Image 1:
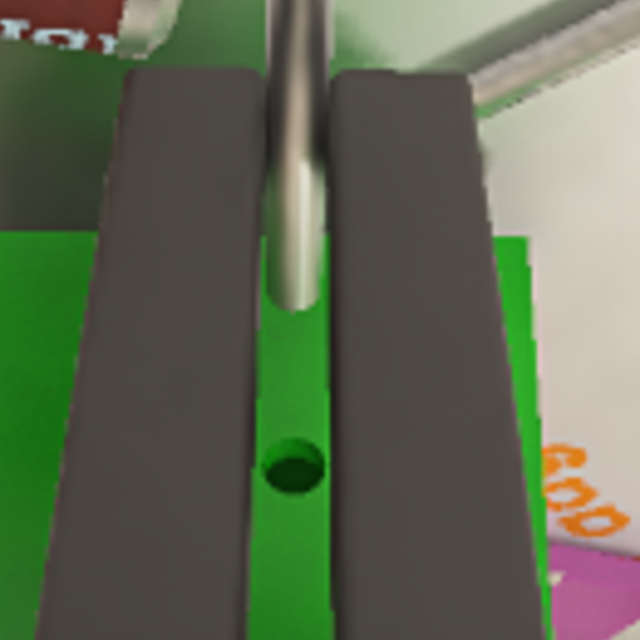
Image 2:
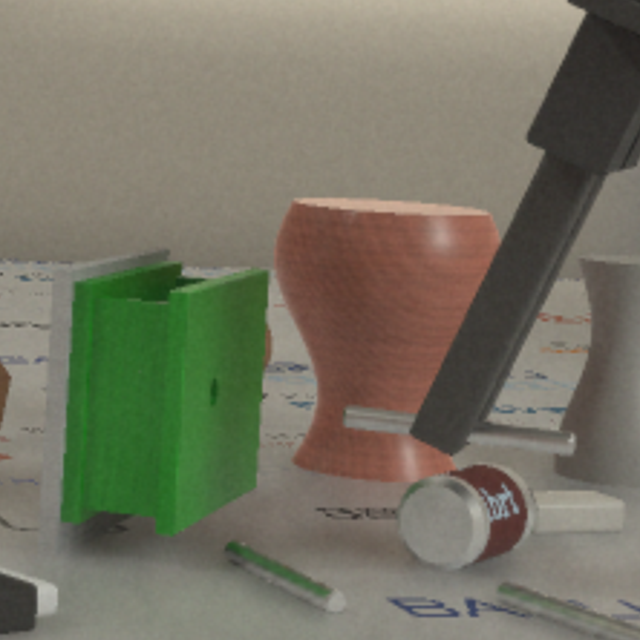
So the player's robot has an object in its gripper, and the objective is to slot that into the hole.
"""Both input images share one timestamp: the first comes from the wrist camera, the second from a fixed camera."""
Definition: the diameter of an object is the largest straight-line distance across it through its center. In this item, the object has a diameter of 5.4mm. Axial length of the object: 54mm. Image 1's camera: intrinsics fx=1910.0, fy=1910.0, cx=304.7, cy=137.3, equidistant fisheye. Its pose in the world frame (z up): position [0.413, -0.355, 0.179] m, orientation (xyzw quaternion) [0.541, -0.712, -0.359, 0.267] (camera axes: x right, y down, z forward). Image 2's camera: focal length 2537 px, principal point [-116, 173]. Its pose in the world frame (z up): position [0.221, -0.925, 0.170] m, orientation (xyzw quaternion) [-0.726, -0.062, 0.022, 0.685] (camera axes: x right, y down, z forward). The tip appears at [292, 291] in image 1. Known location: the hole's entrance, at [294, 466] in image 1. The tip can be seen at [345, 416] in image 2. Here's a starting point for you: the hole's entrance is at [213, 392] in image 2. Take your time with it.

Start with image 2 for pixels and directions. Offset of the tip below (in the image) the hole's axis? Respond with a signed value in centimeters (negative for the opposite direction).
0.23
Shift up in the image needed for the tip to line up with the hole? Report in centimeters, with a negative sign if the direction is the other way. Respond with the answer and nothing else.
0.23
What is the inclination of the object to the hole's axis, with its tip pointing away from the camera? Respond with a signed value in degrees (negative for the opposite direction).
0.6
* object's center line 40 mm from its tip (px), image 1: [299, 20]
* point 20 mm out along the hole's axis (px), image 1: [294, 377]
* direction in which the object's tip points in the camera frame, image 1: [-0.02, 0.61, 0.79]
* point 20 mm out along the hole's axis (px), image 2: [293, 400]
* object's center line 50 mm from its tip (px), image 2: [556, 442]
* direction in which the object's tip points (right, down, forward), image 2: [-0.91, -0.08, 0.40]
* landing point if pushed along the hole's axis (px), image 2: [213, 401]
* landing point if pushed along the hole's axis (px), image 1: [292, 447]
